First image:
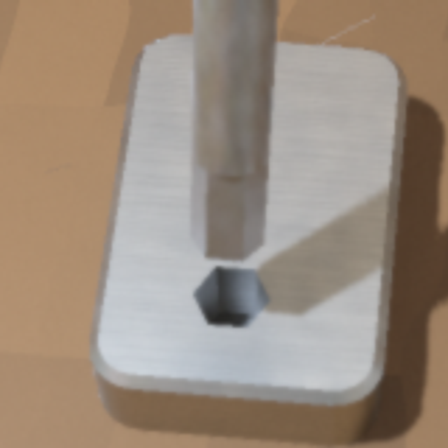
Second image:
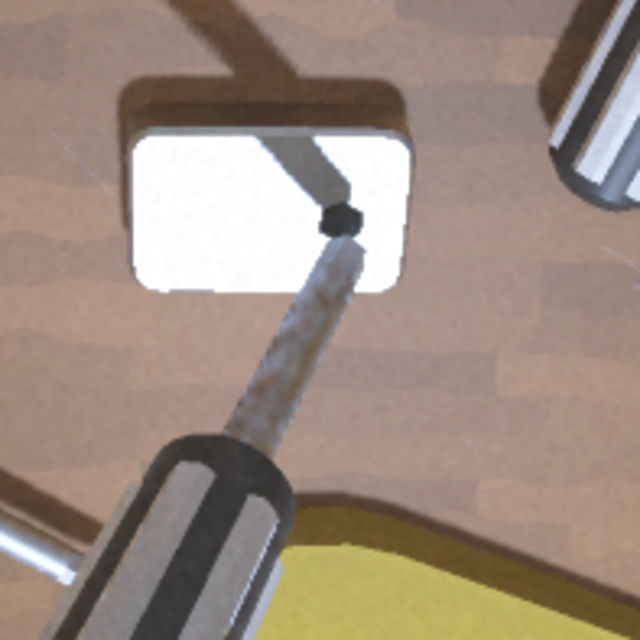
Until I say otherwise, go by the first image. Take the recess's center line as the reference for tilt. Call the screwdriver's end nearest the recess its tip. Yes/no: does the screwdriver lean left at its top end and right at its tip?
no
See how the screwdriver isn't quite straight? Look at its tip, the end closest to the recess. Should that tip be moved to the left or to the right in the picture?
Right
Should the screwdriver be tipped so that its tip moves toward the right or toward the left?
Its tip should move toward the right.
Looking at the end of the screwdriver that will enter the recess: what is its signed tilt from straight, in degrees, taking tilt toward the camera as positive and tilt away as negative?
18°
